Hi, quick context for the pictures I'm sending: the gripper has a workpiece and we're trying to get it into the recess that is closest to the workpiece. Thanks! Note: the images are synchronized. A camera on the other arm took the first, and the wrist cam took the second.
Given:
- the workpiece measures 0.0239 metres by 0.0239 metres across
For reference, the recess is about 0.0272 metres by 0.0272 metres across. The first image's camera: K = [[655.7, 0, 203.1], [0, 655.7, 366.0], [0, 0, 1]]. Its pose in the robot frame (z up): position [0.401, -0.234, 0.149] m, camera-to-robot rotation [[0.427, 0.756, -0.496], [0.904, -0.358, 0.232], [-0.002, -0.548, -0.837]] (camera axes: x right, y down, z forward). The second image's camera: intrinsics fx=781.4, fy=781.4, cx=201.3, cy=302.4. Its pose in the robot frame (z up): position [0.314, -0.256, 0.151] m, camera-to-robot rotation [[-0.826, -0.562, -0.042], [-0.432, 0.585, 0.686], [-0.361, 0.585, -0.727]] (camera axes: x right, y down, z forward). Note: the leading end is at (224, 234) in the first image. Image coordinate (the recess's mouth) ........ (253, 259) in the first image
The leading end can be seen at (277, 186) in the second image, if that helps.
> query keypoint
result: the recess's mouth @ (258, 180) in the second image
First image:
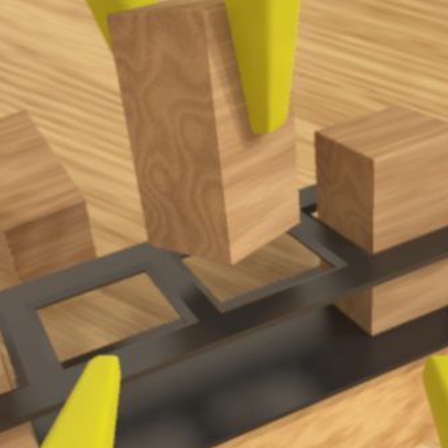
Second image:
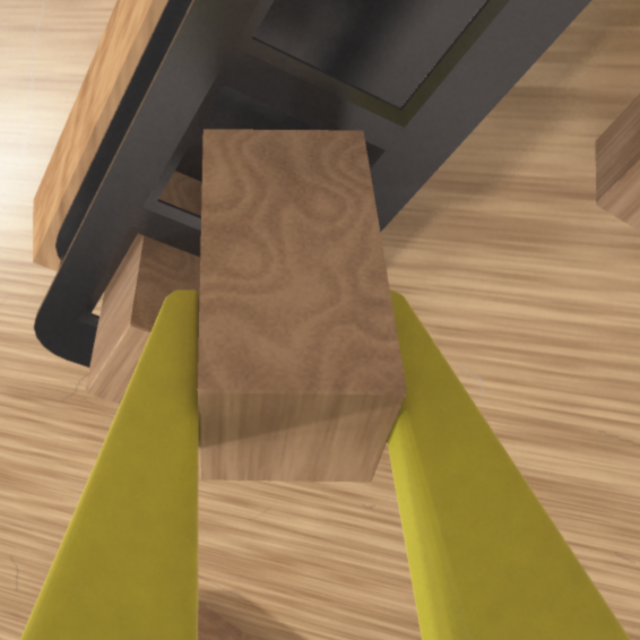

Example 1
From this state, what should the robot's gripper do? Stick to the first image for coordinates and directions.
Tilt the workpiece's rear end 5° toward the viewer, pivoting on its leading end. Turn it 26° clockwise, as seen from its rear end. Move the workpiece 0.0059 m to the right and 0.0024 m away from the viewer. Then guide it straight in.
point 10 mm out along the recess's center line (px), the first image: (249, 219)
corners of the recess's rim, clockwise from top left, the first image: (178, 254), (276, 220), (336, 264), (226, 305)
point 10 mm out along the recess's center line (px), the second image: (257, 218)
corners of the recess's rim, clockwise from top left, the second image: (224, 88), (368, 154), (286, 255), (156, 204)
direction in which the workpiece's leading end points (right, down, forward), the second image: [0.02, -0.79, 0.61]
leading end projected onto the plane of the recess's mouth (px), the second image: (276, 154)
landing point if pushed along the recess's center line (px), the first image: (229, 267)

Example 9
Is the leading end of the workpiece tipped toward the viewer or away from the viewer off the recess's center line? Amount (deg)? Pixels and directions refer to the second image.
toward, 5°
